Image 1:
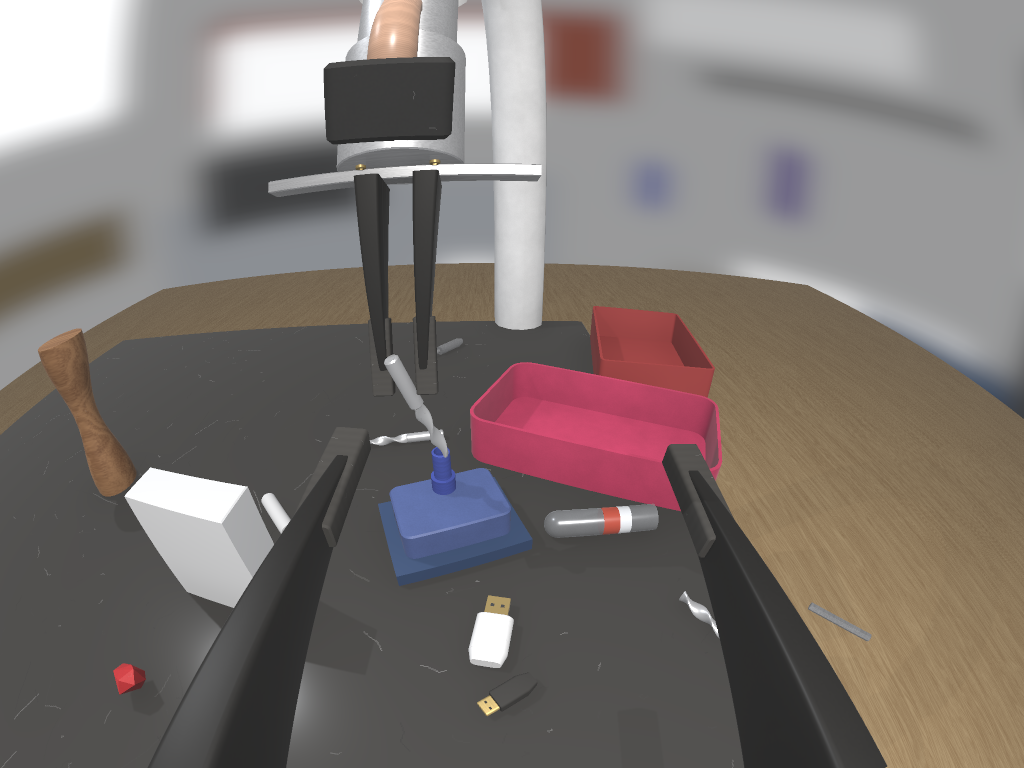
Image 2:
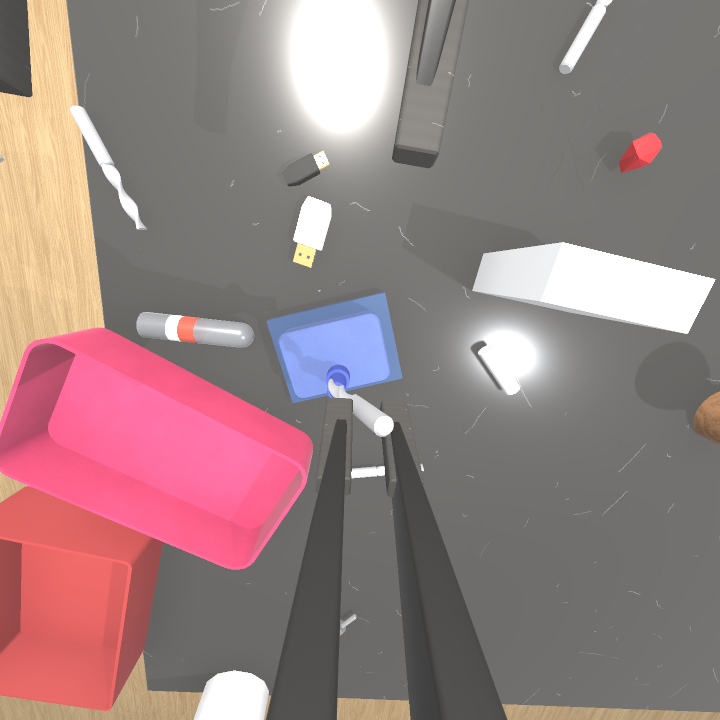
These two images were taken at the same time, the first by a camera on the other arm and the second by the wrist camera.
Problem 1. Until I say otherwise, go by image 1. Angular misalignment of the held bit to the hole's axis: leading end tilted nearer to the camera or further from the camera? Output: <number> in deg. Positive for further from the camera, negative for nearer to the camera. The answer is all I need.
8

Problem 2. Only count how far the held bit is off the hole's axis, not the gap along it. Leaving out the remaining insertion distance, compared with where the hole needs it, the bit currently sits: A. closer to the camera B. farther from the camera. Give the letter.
A

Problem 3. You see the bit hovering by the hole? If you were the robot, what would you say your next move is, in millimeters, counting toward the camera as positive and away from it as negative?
-4.6 mm

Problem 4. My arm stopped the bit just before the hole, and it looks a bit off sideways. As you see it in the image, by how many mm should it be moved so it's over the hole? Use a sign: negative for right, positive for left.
+2.7 mm

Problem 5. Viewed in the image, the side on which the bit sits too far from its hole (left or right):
Right
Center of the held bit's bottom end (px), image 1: [445, 452]
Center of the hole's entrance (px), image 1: [440, 451]
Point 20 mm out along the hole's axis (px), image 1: [437, 421]
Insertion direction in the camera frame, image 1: [-0.02, 0.88, 0.47]
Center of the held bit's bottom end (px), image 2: [331, 385]
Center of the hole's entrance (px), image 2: [336, 391]
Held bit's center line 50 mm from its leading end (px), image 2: [366, 412]
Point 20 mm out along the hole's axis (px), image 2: [334, 407]
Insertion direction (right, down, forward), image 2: [-0.03, -0.28, 0.96]
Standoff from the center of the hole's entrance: 2.1 mm
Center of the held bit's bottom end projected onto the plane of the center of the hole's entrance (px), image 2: [331, 383]
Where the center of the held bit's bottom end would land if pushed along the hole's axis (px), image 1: [445, 455]
